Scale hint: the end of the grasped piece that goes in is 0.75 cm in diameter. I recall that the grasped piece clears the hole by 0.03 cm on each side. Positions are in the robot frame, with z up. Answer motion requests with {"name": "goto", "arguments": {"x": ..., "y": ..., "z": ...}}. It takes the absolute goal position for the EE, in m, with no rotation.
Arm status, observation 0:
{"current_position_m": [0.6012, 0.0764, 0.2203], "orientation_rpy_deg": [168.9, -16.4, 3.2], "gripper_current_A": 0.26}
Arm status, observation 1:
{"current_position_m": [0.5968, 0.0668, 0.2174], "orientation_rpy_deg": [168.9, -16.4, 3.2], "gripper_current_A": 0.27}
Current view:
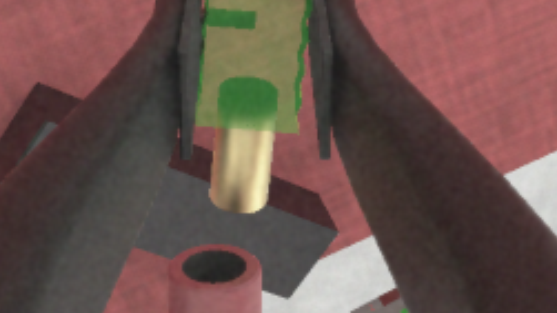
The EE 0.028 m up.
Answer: {"name": "goto", "arguments": {"x": 0.5968, "y": 0.0668, "z": 0.2454}}
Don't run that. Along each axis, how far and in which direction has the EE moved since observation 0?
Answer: [-0.0044, -0.0096, -0.0029]
